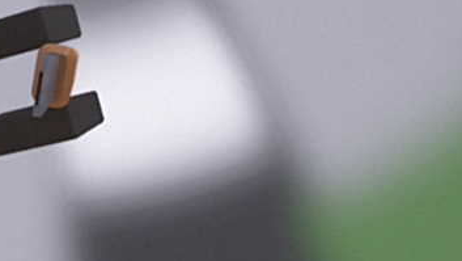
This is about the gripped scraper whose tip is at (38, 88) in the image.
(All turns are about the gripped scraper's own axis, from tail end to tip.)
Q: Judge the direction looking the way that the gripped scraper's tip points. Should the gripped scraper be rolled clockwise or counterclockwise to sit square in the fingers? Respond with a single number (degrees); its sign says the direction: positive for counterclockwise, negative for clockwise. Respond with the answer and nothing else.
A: -25
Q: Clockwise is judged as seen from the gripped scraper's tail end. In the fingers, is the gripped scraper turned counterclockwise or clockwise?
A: Counterclockwise
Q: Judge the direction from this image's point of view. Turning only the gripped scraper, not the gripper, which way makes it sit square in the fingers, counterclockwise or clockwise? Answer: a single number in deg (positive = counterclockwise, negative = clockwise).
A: 25
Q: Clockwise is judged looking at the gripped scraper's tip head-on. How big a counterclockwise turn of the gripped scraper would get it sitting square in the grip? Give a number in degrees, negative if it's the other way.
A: 25
